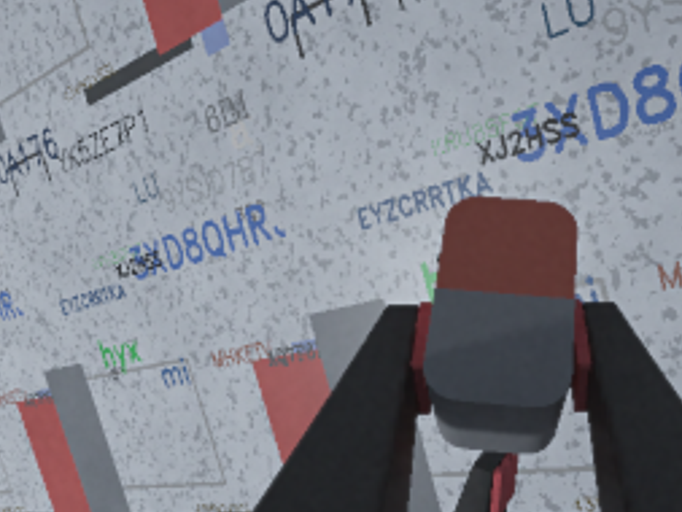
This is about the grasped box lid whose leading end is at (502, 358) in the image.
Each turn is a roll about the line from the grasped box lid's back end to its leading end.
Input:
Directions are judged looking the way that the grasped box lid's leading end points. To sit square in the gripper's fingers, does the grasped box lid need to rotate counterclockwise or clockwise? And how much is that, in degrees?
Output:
Counterclockwise, 5.7 degrees
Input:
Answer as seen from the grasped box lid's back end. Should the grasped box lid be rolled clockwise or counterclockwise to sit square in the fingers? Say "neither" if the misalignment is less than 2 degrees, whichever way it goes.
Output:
Counterclockwise
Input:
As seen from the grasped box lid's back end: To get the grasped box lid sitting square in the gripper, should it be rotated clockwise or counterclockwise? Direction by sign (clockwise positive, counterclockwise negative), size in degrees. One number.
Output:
-5.7
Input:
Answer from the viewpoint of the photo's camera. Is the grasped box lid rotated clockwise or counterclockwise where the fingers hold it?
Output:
Clockwise
